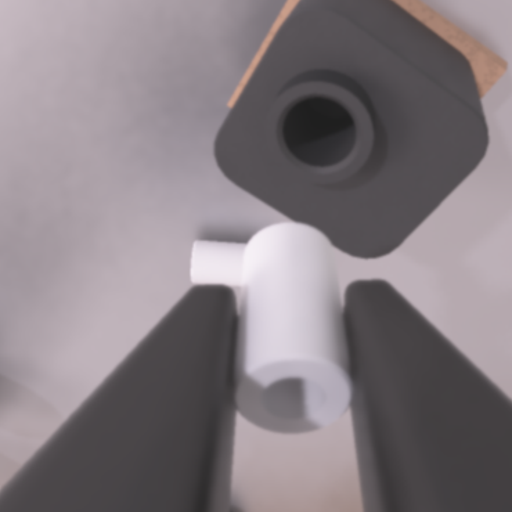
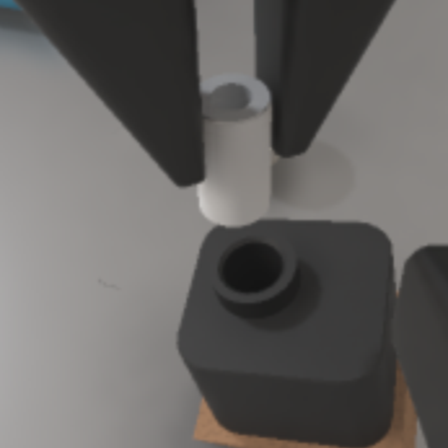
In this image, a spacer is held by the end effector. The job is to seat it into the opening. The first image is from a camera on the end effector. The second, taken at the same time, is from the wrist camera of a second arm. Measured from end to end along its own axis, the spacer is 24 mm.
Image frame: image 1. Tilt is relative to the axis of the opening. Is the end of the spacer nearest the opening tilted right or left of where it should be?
left
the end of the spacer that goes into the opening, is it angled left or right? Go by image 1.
left
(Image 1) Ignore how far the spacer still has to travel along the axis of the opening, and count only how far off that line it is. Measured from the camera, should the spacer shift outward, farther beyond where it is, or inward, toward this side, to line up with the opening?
Inward
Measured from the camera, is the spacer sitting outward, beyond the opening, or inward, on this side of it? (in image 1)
Outward
